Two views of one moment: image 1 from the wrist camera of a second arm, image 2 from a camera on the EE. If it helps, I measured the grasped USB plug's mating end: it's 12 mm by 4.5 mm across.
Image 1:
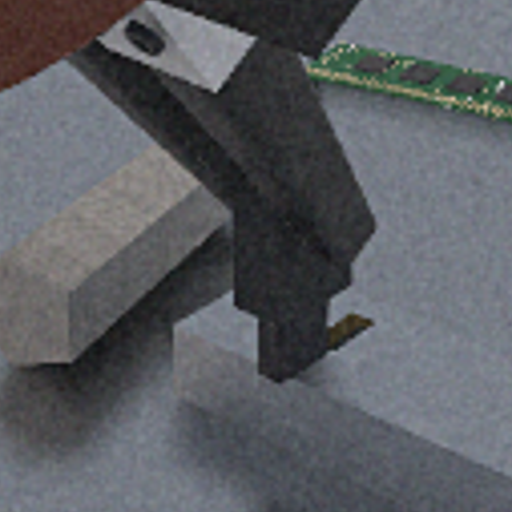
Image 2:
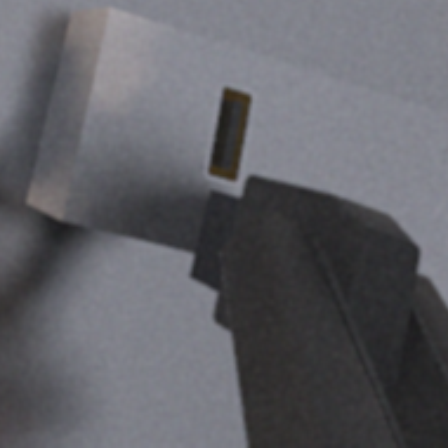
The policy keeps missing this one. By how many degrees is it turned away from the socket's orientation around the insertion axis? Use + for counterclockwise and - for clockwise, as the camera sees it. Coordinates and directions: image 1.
-4°
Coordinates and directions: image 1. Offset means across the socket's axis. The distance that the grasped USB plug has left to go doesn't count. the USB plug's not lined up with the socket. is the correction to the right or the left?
to the right
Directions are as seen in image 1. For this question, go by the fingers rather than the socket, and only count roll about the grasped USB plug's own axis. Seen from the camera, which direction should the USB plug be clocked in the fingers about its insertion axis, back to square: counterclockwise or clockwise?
clockwise
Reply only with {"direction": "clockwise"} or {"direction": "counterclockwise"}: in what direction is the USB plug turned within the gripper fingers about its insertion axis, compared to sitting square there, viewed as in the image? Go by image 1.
{"direction": "counterclockwise"}
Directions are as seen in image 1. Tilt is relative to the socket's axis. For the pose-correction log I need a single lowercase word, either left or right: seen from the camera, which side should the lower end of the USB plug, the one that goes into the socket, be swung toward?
left
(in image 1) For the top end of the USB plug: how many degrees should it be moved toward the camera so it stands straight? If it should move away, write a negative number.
+2°
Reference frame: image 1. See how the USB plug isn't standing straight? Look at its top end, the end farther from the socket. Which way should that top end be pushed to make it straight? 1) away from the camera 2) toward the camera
2
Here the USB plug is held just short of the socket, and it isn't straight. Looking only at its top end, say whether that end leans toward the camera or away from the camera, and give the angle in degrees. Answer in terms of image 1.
Away from the camera, 2°
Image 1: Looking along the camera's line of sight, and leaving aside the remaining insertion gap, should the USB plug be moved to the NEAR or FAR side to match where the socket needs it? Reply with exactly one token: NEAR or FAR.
FAR
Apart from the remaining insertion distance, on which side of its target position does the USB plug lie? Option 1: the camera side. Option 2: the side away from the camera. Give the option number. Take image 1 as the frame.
1
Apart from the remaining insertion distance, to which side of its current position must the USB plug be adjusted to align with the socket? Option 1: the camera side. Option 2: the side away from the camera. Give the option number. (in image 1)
2
